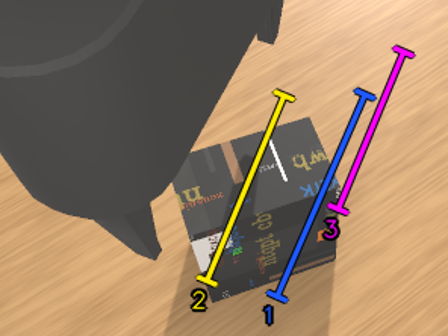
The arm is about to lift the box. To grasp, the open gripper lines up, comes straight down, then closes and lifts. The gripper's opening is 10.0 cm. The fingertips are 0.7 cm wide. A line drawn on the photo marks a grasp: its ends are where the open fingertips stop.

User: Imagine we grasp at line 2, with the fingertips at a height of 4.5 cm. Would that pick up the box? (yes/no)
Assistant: yes
